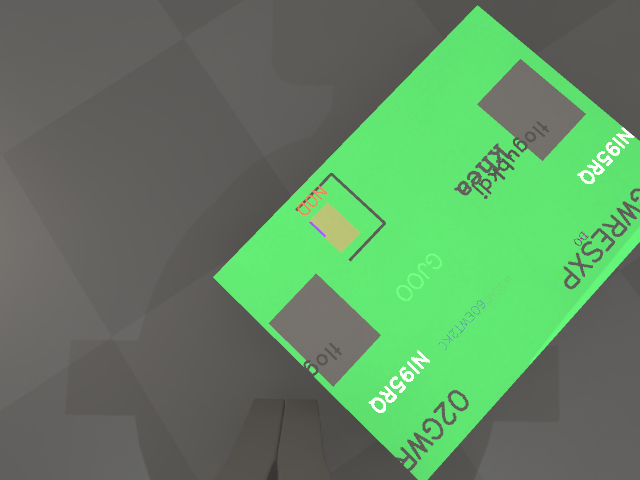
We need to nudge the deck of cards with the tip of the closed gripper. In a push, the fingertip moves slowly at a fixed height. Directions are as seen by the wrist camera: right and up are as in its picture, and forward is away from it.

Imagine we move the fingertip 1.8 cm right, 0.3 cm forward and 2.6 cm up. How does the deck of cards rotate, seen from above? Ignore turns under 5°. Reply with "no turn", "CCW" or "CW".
no turn

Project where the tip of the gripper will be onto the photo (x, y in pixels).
(366, 323)
